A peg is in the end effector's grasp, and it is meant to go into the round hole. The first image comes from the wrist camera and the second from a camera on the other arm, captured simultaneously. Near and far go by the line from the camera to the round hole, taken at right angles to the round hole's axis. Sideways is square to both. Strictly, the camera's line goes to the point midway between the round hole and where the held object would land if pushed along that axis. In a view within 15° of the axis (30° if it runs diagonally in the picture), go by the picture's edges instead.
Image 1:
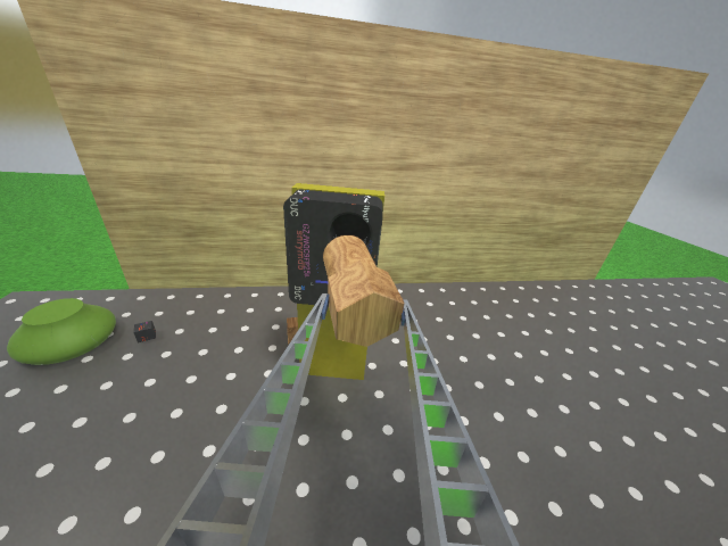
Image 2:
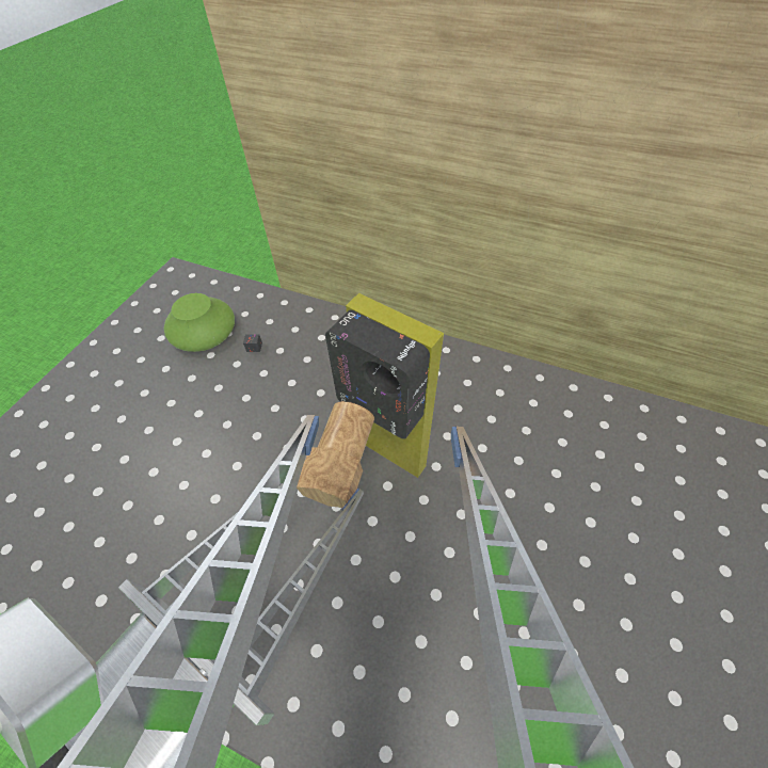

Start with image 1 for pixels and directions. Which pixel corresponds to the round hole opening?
(349,234)

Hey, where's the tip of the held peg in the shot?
(345,255)

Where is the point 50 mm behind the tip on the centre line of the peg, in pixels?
(363,302)

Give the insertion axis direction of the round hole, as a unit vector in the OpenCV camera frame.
[0.05, -0.49, 0.87]

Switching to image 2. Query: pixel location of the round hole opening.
(381,379)

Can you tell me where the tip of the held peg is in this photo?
(354,412)

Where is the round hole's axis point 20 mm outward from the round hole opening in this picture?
(365,397)

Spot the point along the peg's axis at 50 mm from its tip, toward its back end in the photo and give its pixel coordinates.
(330,476)

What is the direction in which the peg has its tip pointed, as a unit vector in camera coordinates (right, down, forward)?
[0.29, -0.84, 0.47]

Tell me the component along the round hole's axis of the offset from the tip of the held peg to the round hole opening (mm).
35.1 mm

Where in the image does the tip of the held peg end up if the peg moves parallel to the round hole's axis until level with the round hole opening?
(381,380)

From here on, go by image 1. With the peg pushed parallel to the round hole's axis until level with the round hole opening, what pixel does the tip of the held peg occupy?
(349,236)

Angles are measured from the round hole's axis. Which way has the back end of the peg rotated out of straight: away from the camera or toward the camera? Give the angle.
Away from the camera, 3°

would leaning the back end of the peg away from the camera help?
no

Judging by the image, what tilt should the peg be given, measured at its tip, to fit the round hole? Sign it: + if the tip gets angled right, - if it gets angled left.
18°

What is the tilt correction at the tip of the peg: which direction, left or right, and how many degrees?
Right, 18°
